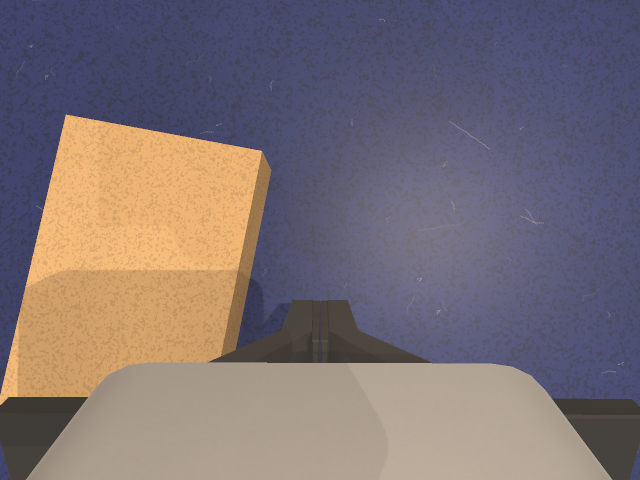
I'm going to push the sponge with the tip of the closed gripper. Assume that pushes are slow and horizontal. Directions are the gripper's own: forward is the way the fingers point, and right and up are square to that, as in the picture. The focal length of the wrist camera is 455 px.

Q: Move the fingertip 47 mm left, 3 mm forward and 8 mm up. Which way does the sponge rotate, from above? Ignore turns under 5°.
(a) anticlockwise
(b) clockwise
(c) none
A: c

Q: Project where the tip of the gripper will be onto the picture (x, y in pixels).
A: [181, 290]

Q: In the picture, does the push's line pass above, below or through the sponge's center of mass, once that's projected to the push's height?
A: Through it
